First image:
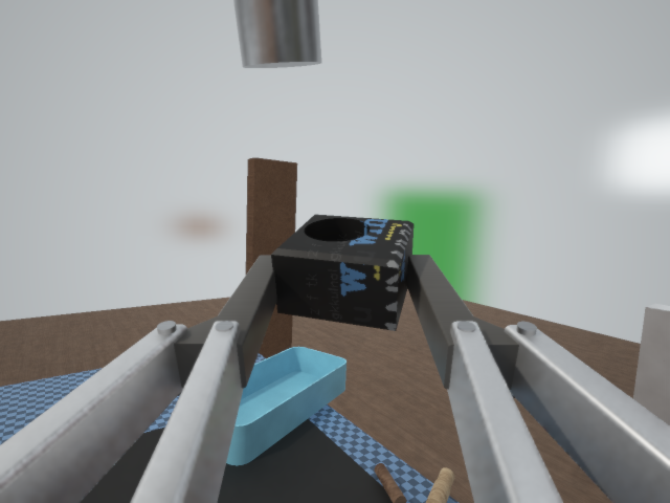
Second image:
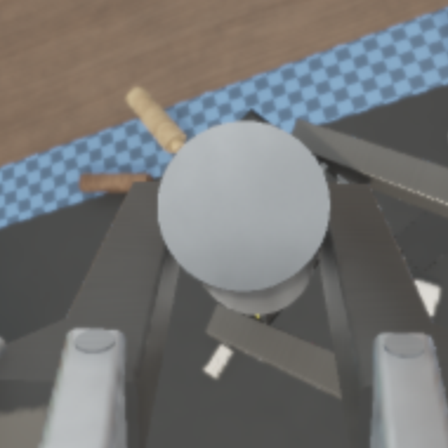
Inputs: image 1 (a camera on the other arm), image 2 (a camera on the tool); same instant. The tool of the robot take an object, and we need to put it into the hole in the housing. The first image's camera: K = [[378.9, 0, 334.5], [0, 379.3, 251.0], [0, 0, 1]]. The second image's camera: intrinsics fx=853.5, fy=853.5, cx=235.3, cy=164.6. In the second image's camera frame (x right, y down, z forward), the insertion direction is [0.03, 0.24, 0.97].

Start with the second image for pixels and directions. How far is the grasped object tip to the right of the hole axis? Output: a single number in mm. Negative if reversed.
6.2

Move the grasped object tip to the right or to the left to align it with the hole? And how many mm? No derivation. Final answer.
Left, 6.2 mm

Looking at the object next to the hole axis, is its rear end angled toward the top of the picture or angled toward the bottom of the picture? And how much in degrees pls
Down, 1 deg

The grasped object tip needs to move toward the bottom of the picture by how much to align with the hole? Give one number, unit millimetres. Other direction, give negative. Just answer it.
-18.8
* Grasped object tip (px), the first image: (282, 65)
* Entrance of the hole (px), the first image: (337, 228)
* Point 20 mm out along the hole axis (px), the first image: (335, 179)
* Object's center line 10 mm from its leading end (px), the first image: (278, 28)
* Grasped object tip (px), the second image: (255, 255)
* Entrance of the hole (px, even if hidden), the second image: (235, 218)
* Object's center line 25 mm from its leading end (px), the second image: (251, 238)
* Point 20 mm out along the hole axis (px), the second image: (232, 204)
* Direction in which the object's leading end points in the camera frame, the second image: [0.05, 0.23, 0.97]
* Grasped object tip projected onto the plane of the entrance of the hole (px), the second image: (257, 285)
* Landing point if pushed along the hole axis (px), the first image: (296, 242)
